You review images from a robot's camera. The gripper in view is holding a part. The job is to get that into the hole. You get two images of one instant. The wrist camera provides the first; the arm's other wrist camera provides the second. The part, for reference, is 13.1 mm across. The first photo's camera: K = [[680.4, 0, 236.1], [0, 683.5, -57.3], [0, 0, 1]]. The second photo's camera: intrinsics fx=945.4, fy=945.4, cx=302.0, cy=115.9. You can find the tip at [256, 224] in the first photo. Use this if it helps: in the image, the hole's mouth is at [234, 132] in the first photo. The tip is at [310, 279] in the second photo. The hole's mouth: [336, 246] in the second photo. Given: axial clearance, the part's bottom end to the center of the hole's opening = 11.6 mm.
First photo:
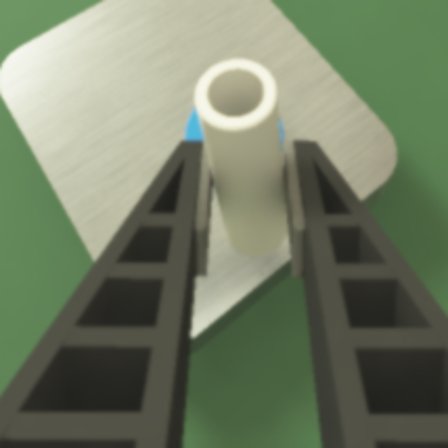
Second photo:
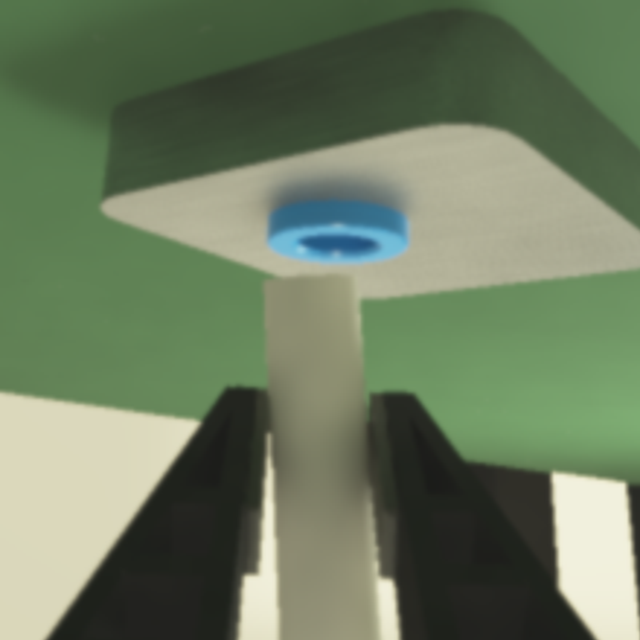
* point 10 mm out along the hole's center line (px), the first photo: [234, 114]
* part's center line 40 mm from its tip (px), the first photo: [239, 117]
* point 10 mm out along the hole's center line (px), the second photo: [336, 305]
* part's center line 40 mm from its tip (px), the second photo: [327, 594]
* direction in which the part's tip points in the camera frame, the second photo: [-0.05, -0.96, 0.26]
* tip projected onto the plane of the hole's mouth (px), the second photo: [312, 200]
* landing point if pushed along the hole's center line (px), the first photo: [255, 241]

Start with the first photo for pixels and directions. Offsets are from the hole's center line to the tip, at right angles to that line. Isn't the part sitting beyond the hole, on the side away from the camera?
No

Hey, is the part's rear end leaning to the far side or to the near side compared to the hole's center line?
far side

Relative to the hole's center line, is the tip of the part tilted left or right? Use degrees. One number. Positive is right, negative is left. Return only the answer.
5

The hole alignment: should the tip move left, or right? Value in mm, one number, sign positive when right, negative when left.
-5.1

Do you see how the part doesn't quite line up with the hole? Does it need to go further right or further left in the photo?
It needs to go further left.

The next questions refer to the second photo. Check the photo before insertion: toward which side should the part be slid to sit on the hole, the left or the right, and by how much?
The right, 3.9 mm

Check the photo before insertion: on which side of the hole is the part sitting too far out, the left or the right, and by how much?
The left, 3.9 mm
